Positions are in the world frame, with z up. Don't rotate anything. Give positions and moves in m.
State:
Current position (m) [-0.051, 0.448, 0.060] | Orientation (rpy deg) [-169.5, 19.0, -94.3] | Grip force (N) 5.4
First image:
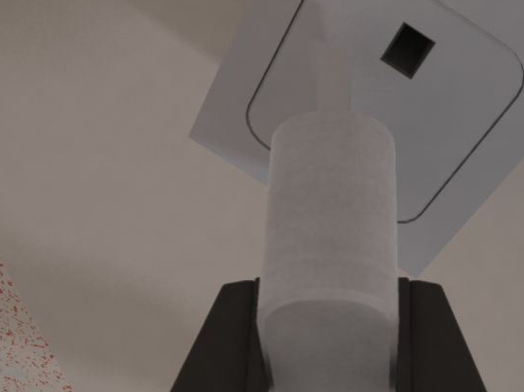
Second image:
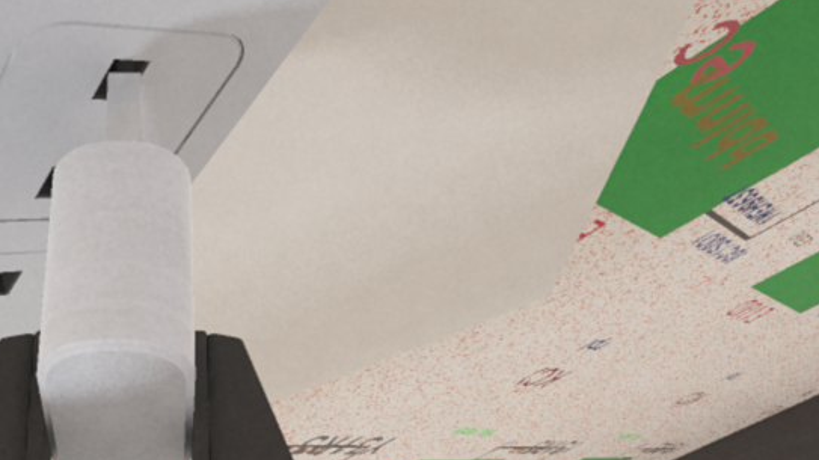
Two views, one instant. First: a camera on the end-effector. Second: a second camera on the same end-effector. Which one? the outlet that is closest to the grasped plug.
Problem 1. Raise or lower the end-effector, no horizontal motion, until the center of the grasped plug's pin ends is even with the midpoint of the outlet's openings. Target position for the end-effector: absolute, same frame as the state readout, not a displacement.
[-0.051, 0.448, 0.055]
